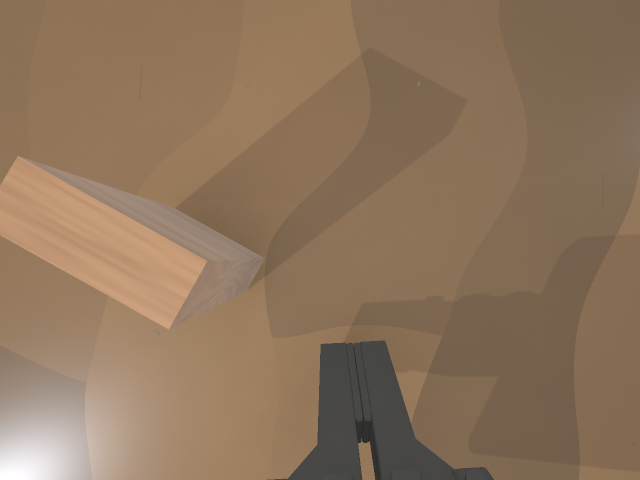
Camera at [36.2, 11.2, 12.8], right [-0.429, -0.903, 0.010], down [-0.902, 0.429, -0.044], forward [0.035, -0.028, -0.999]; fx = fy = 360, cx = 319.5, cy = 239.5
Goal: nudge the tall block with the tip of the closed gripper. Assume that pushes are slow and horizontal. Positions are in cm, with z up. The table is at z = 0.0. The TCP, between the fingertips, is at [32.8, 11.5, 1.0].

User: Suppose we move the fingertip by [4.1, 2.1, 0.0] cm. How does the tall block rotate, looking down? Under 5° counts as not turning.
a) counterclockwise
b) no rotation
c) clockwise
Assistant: b
